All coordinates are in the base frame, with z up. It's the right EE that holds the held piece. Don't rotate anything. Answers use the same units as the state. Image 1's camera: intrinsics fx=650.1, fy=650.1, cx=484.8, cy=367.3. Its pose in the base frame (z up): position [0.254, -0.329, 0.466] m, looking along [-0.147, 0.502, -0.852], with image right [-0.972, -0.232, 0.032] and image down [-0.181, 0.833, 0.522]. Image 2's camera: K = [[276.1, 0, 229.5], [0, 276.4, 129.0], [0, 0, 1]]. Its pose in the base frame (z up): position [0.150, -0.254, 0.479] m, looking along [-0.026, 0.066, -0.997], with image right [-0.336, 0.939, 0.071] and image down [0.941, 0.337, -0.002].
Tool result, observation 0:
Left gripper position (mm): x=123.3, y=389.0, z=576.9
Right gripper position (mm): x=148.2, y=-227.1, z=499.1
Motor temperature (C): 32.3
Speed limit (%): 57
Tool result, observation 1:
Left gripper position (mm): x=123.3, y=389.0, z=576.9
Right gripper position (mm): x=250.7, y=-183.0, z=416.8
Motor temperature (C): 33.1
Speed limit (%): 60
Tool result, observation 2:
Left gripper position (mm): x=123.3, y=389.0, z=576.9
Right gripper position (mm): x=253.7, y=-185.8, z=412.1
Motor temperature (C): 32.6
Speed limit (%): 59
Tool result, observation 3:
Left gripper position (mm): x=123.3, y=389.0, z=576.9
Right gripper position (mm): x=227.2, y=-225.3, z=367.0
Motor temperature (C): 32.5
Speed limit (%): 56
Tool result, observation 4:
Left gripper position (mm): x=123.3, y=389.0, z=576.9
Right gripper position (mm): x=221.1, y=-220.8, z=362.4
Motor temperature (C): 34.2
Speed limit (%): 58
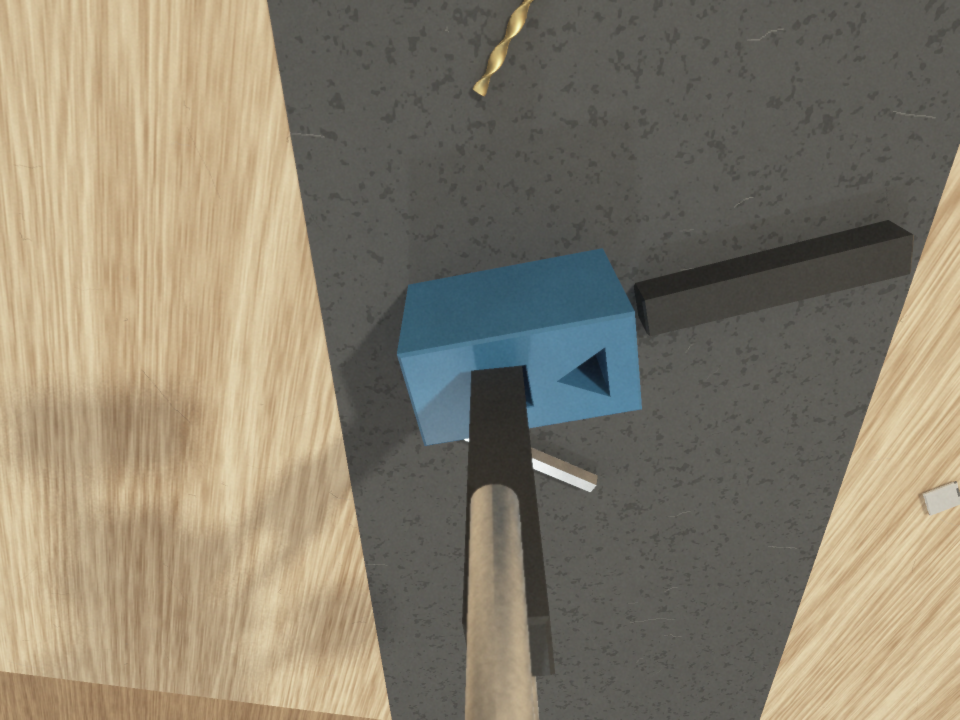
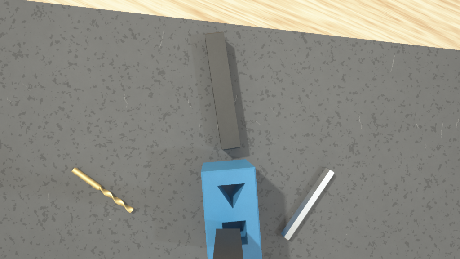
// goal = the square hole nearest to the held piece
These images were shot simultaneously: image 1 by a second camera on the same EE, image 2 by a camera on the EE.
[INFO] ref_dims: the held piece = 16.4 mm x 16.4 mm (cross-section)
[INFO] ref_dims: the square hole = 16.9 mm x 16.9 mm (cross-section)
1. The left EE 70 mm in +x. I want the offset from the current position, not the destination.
x=70.0, y=0.0, z=0.0
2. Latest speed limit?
58%
